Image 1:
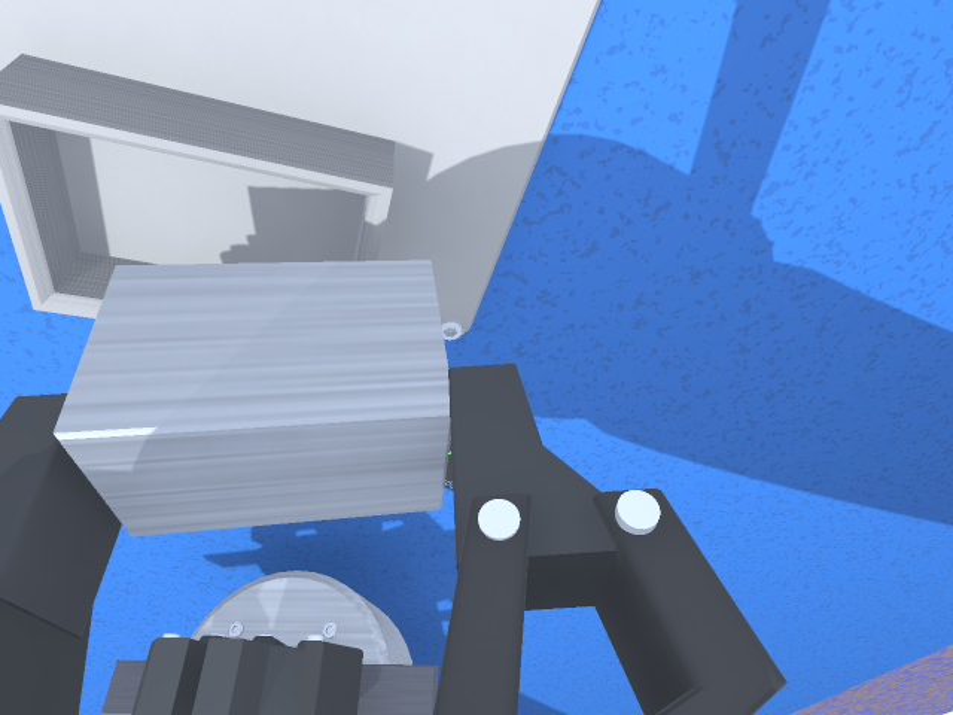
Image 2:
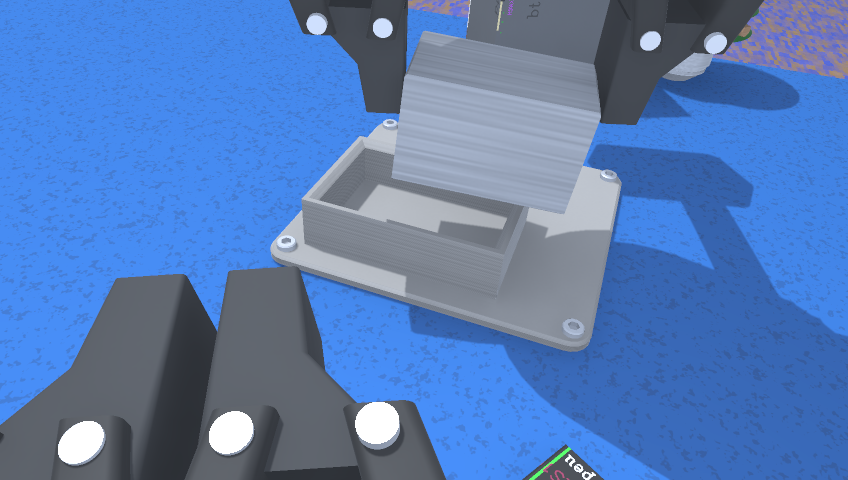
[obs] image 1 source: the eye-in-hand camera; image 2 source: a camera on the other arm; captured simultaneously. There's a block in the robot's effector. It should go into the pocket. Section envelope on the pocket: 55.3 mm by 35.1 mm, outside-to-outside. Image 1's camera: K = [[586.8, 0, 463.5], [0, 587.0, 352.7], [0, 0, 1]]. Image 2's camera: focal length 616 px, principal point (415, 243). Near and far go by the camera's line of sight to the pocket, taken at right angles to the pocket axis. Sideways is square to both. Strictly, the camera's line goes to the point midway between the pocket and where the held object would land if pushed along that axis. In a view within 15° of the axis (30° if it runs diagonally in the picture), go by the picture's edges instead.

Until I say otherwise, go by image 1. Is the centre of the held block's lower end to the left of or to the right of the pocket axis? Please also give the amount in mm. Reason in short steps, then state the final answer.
Leading end at (291, 321), pocket at (201, 253)
Gap along the axis ≈ 12.7 mm
Pushed straight in, it lands at (300, 276)
Its miss has a component of 100.8 px to the right
Scale that way ≈ 5.72 px/mm
Offset = 100.8 / 5.72 = 17.6 mm
Final answer: 17.6 mm right
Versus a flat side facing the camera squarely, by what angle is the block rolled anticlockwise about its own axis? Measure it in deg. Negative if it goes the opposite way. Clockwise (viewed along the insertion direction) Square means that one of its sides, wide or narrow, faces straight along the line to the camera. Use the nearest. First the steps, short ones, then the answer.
Across its leading end, its midline runs from (148, 326) to (423, 317)
Square to the camera, that would run from (143, 310) to (420, 331)
So it's rolled about 10° anticlockwise
Final answer: +10
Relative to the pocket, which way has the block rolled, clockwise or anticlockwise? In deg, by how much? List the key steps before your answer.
Across its leading end, its midline runs from (148, 326) to (423, 317)
Matched to the pocket, that would run from (143, 307) to (420, 333)
So it's rolled about 11° anticlockwise
Final answer: 11° anticlockwise
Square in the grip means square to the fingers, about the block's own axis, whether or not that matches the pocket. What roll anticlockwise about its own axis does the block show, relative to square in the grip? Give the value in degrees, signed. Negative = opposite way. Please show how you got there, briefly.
Across its leading end, its midline runs from (148, 326) to (423, 317)
Square in the fingers, that would run from (156, 339) to (422, 304)
So it's rolled about 8° clockwise
Final answer: -8
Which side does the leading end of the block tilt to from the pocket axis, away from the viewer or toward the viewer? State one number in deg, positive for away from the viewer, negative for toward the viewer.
-1
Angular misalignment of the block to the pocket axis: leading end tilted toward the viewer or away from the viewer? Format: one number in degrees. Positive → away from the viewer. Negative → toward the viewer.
-1
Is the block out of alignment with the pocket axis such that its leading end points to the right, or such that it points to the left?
Left
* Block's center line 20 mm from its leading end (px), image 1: (284, 413)
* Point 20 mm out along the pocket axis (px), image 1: (171, 328)
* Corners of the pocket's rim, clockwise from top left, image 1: (2, 126), (368, 202), (341, 341), (50, 299)
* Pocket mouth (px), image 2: (423, 188)
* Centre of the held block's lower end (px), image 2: (481, 169)
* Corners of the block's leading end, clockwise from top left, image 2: (410, 129), (560, 160), (561, 214), (393, 178)
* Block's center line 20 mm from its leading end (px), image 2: (496, 108)
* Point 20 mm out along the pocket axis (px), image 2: (428, 131)
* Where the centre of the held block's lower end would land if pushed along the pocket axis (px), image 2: (476, 204)
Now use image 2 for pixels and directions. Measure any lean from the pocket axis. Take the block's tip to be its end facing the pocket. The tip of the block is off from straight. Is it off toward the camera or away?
away
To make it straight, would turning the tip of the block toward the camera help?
Yes
